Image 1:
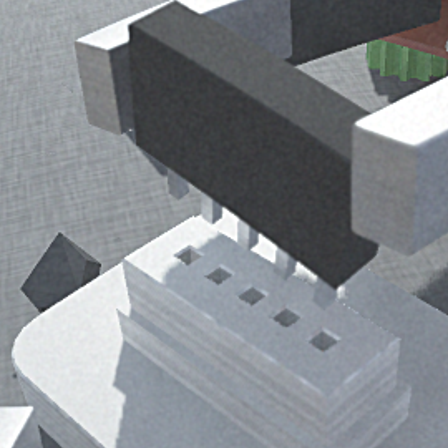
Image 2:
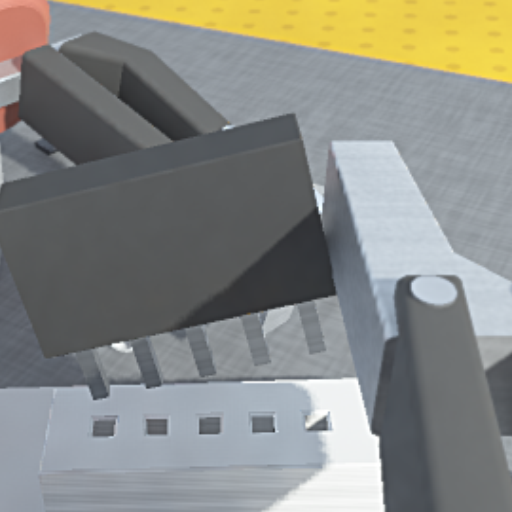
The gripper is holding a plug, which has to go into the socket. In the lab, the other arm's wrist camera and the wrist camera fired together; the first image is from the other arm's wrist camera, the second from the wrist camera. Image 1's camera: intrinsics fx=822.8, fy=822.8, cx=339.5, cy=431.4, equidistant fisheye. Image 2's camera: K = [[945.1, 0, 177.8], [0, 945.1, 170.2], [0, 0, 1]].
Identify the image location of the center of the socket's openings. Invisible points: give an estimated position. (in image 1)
(251,294)

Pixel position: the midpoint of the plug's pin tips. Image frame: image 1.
(247,243)

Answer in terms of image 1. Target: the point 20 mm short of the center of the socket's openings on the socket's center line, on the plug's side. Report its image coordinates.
(245,194)

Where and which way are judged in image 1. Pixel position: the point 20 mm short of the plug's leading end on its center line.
(252,152)

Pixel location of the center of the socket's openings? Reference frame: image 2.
(209,423)

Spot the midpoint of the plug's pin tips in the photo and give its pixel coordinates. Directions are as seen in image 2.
(208,370)

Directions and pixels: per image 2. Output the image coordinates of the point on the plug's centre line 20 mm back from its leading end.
(172,255)

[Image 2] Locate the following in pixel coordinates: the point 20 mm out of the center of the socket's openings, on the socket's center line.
(204,319)

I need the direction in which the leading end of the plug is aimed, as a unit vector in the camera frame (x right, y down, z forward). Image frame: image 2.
[0.26, 0.87, 0.41]

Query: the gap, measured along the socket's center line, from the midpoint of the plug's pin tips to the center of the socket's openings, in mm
10.5

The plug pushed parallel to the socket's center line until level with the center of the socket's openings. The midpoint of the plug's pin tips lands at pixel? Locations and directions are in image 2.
(210,423)

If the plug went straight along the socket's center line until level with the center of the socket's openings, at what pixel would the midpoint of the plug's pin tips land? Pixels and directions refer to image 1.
(250,293)

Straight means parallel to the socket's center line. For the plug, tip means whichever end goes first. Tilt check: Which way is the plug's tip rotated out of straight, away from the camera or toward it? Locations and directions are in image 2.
The tip is rotated 6° toward the camera.

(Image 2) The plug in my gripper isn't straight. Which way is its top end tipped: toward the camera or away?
Away from the camera.

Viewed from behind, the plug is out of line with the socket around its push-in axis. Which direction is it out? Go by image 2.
Counterclockwise

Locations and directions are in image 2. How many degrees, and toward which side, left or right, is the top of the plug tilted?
12 degrees, left

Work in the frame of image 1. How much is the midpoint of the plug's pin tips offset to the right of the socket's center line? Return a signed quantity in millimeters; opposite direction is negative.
-0.1

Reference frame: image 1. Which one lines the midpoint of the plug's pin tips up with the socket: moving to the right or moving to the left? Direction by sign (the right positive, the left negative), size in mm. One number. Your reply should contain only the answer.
+0.1
